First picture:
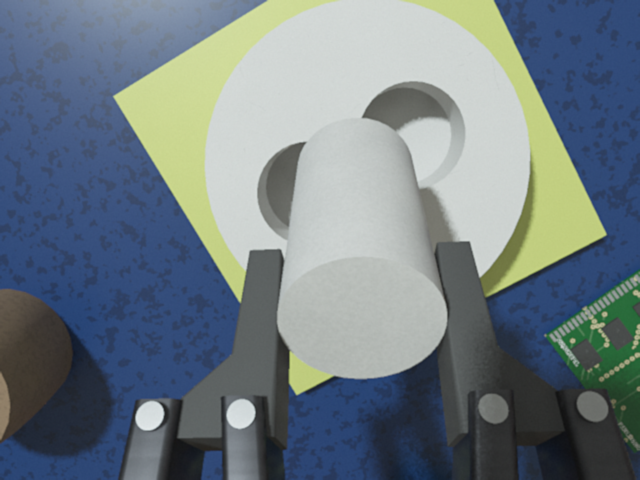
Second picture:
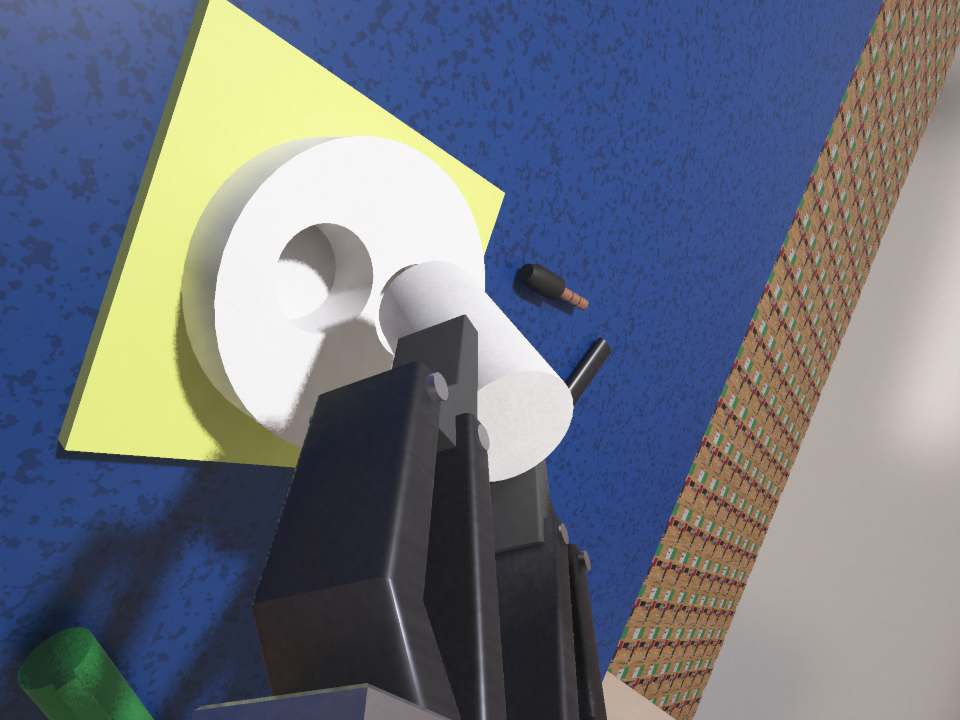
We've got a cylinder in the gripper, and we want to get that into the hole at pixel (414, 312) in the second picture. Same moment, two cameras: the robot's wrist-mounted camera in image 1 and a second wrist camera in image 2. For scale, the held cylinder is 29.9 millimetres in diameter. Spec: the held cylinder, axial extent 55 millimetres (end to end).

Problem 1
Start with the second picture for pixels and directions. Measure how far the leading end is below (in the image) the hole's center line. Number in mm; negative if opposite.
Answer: -2.1
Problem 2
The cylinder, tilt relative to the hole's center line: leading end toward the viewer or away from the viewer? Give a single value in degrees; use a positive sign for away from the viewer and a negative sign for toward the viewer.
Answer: 14
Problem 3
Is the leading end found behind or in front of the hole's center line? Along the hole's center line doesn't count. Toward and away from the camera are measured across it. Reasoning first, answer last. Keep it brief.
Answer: Leading end at x=430, y=309, hole at x=414, y=312
Gap along the axis ≈ 29.4 mm
Pushed straight in, it lands at x=370, y=292
Its miss has a component of 48.2 px toward the viewer
Scale that way ≈ 2.39 px/mm
Offset = 48.2 / 2.39 = 20.2 mm
Final answer: in front
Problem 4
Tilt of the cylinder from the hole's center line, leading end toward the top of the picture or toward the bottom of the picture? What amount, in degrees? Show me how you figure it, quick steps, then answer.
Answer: Leading end at x=430, y=309
50 mm back along its center line: x=502, y=416
If it were straight, that would be at x=572, y=351
The difference has a component of 80.6 px toward the bottom of the picture
At about 4.47 px/mm, that's 80.6 / 4.47 = 18.0 mm
Its tail end leans asin(18.0 / 50) = 21° that way, so its leading end points toward the top of the picture
Final answer: up, 21 degrees
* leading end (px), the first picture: x=355, y=172
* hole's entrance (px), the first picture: x=411, y=136
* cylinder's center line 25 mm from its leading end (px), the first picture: x=357, y=227
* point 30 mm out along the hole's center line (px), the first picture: x=427, y=136
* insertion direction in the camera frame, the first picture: [0.03, -0.19, 0.98]
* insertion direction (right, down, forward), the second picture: [-0.70, -0.25, 0.67]
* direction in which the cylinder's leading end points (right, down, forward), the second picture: [-0.37, -0.54, 0.76]
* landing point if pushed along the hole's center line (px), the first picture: x=352, y=166
